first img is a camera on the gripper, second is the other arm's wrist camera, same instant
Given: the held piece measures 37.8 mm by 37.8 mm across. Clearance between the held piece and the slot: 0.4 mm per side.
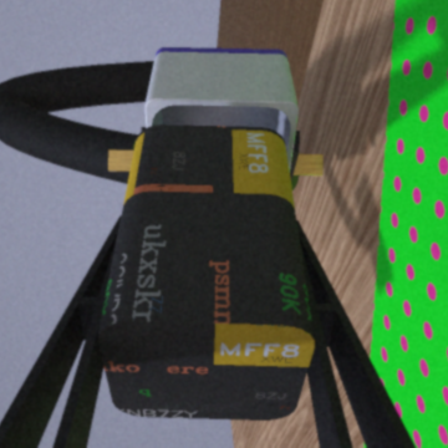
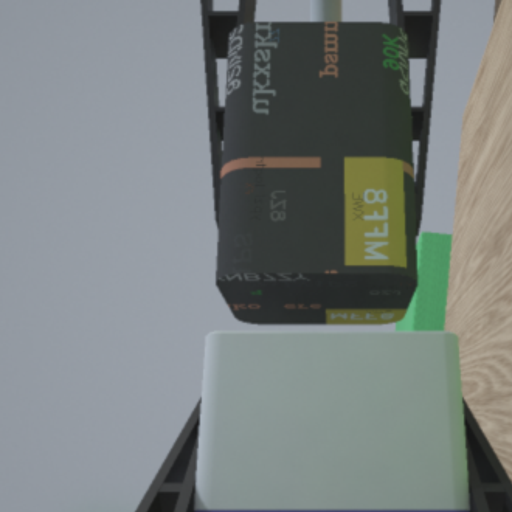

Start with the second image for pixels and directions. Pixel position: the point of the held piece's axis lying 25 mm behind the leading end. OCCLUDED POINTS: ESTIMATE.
(319, 191)

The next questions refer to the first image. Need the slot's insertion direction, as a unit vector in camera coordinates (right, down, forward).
[0.02, -0.61, 0.79]

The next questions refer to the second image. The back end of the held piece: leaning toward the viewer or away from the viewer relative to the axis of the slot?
toward

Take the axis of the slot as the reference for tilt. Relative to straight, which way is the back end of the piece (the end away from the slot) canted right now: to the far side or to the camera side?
Camera side

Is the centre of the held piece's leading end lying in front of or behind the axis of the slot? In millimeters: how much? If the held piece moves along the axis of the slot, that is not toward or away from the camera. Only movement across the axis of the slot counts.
4 mm behind

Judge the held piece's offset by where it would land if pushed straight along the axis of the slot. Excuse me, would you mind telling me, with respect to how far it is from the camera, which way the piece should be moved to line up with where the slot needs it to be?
Nearer the camera

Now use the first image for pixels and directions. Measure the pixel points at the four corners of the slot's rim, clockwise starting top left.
(150, 104), (293, 107), (279, 210), (156, 207)

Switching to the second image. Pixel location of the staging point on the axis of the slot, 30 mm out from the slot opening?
(332, 220)

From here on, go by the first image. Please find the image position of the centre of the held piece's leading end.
(209, 181)

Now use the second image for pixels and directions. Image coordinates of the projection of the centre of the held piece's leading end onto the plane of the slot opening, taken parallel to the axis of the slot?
(317, 365)

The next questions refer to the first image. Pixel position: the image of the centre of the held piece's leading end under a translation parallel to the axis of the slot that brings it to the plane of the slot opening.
(210, 151)

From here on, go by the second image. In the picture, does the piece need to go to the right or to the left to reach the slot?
It needs to go to the right.

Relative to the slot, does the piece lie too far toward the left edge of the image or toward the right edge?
It lies too far toward the left edge.

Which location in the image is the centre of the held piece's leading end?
(318, 302)

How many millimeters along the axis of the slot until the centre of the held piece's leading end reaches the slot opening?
13 mm

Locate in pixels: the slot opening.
(332, 361)

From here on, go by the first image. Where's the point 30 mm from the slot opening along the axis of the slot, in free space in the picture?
(219, 238)

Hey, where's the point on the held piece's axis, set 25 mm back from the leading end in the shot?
(207, 256)

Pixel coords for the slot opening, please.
(219, 161)

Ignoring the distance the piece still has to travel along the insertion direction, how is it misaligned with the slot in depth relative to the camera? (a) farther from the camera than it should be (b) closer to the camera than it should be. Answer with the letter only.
b

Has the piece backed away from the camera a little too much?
No

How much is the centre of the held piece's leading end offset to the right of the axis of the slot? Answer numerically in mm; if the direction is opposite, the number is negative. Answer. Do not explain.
-3

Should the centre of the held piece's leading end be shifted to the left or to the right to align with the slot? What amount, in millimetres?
3 mm right
